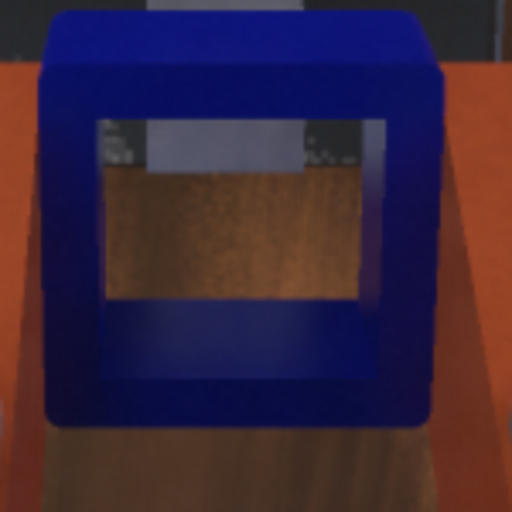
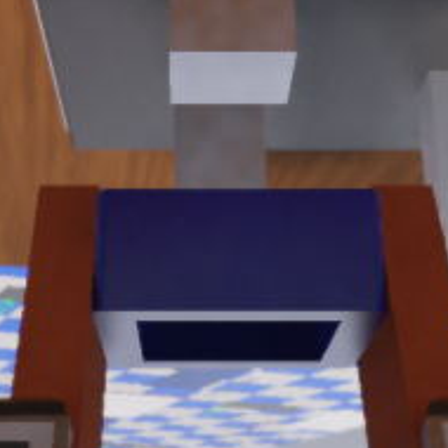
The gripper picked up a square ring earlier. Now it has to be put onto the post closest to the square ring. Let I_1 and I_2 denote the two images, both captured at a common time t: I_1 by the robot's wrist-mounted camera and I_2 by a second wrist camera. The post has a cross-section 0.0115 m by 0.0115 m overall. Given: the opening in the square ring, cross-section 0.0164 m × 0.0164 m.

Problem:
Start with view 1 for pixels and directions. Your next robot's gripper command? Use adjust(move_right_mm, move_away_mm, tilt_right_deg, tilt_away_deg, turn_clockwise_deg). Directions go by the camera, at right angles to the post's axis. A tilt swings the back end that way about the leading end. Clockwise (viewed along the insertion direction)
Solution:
adjust(0.0, 0.0, 0, 0, 0)
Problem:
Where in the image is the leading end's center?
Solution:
(233, 181)
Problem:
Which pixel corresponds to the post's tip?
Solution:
(225, 98)
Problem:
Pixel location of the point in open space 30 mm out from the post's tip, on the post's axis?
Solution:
(243, 291)
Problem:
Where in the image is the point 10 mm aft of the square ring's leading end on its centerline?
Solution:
(239, 251)
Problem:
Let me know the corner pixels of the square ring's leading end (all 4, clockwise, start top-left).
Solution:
(49, 9), (420, 9), (407, 344), (55, 344)
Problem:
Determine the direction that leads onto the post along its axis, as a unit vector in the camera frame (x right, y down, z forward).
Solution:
[0.00, -0.26, 0.97]
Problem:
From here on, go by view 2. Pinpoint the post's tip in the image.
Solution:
(230, 79)
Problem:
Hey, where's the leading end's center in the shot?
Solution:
(233, 230)
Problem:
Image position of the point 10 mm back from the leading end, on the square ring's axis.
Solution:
(235, 342)
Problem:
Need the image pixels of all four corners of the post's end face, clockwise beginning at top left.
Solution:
(169, 52), (296, 52), (286, 103), (170, 103)
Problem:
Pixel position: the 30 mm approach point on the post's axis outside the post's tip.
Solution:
(236, 401)
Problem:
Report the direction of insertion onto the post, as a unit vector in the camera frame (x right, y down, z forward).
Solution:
[0.00, -0.91, 0.41]
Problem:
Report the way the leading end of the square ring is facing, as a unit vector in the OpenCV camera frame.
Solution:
[0.00, -0.91, 0.41]
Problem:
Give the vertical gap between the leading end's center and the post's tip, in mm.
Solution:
15
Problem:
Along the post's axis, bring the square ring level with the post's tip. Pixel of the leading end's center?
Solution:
(230, 79)
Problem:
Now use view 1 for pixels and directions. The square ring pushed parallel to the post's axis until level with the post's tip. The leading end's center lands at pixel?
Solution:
(225, 98)
